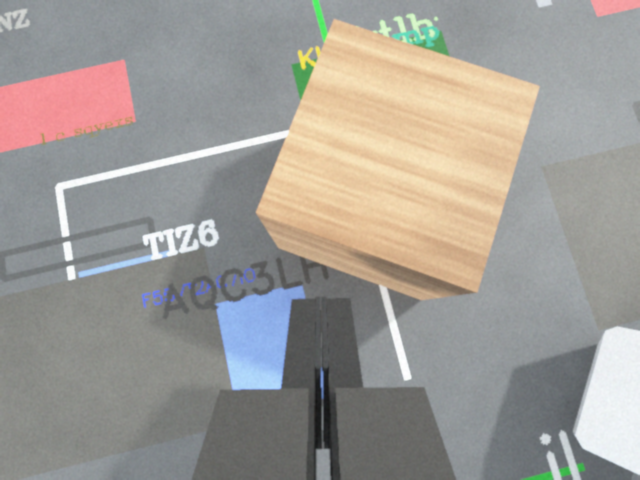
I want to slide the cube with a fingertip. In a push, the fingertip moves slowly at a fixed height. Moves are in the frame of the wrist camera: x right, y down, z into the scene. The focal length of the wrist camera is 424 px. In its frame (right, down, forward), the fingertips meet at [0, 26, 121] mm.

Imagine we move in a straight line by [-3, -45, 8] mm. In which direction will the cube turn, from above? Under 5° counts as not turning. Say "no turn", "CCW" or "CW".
CW

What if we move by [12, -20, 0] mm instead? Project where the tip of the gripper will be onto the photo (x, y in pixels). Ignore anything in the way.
[364, 261]

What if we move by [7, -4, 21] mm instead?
[342, 307]
